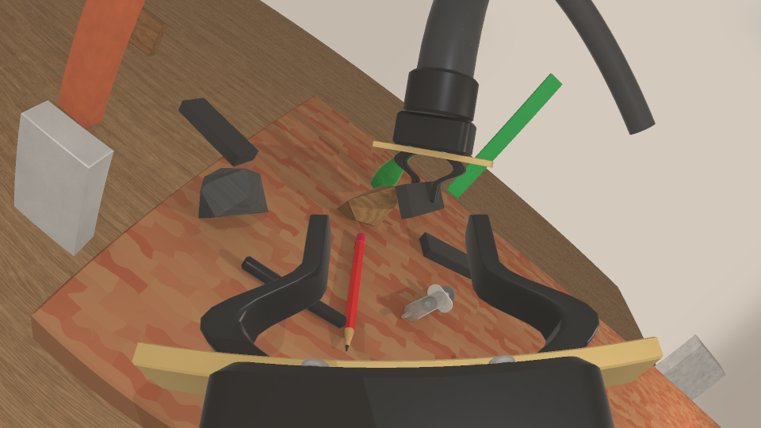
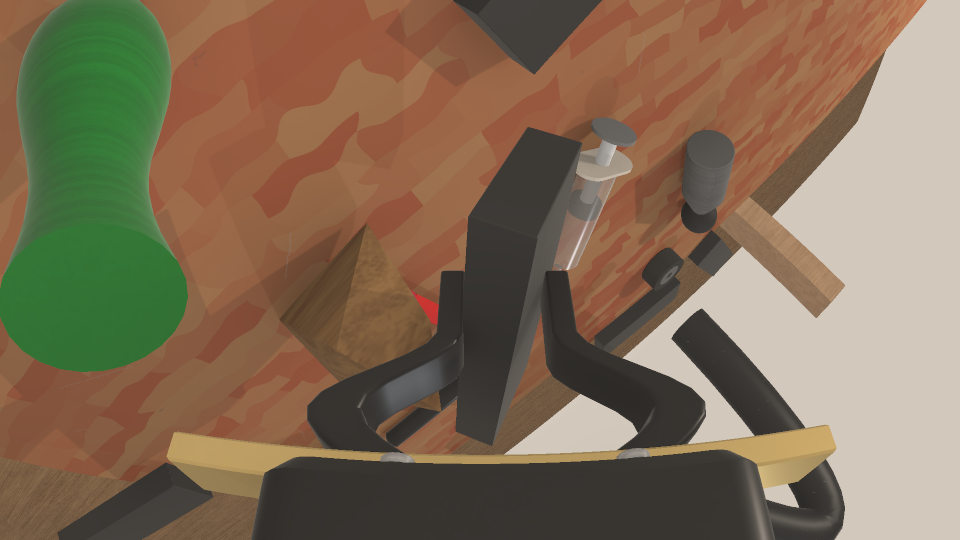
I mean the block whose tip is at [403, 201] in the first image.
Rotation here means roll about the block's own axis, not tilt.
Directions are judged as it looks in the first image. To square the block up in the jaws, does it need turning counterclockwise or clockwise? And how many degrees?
clockwise, 22°
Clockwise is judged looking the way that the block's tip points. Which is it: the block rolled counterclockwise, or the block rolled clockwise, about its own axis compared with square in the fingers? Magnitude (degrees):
clockwise, 22°
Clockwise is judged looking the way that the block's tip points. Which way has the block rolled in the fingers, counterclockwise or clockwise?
clockwise
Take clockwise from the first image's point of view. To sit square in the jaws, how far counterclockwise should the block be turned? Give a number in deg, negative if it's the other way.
-22
